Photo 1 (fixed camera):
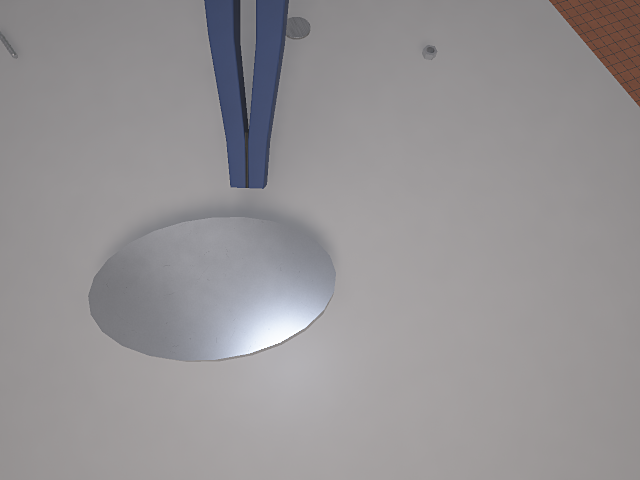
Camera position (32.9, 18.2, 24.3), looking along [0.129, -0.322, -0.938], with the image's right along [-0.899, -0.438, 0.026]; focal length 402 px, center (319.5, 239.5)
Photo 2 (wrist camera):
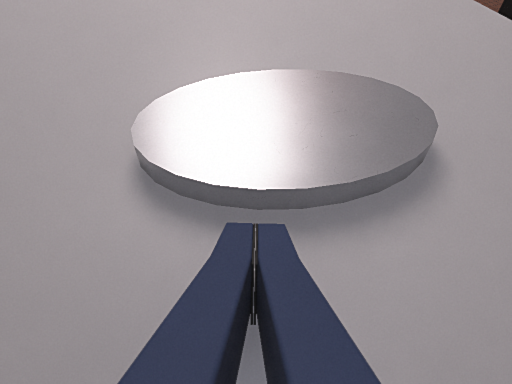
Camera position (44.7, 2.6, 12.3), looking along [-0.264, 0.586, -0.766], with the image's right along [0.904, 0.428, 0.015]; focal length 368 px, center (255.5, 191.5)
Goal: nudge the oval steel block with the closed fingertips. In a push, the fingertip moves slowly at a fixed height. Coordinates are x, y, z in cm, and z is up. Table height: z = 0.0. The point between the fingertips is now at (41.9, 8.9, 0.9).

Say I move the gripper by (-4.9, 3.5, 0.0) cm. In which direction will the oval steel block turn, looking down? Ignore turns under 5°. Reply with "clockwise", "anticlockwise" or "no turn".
clockwise

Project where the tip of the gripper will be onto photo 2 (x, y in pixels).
(190, 145)

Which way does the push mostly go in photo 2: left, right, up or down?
up

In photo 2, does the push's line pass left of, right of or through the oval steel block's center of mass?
Left of it

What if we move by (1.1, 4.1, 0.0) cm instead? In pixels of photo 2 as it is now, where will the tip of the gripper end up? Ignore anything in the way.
(321, 179)

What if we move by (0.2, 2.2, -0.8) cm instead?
(282, 217)
